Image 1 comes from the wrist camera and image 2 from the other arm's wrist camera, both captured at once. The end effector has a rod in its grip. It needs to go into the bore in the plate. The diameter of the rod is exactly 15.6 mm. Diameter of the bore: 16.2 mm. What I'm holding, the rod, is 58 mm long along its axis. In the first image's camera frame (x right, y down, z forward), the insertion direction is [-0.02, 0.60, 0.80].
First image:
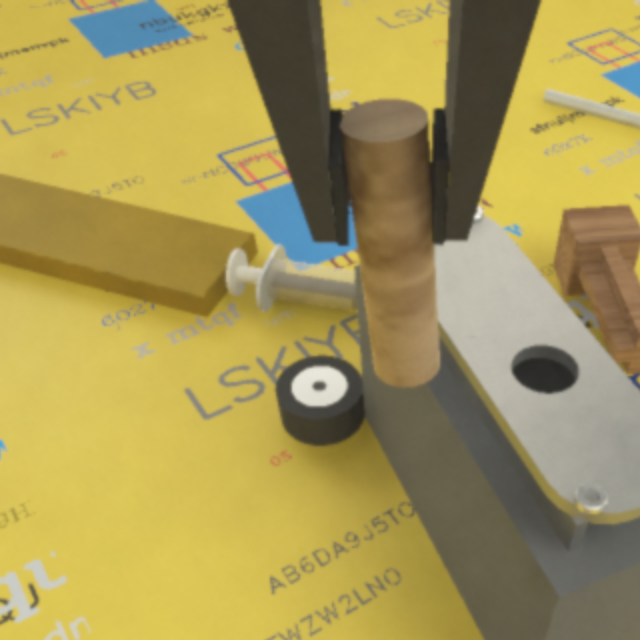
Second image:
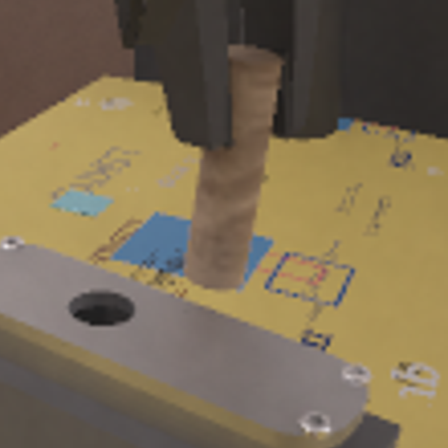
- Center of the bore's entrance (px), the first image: [545, 368]
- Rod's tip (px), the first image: [406, 364]
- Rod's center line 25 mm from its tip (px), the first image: [398, 275]
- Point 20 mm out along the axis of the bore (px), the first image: [558, 302]
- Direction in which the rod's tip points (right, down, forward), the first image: [0.05, 0.62, 0.78]
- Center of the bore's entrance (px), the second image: [101, 308]
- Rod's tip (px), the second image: [213, 275]
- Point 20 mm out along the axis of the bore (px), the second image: [104, 232]
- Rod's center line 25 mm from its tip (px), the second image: [229, 184]
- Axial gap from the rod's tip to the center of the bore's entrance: 0.7 mm
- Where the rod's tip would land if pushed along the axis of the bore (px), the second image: [213, 277]
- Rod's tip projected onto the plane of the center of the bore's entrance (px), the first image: [407, 366]
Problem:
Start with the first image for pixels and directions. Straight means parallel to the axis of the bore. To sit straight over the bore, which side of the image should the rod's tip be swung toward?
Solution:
Left
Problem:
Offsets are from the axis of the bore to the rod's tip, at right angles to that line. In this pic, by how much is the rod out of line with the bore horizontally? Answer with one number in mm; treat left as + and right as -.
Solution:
+32.6 mm
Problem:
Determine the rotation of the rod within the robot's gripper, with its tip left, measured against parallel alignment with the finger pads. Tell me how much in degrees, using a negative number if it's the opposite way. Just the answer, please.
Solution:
-4
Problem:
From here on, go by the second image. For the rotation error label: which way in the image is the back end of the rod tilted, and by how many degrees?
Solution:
Right, 4°
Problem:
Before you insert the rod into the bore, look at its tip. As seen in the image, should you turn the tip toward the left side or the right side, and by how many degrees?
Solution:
The right side, 4 degrees
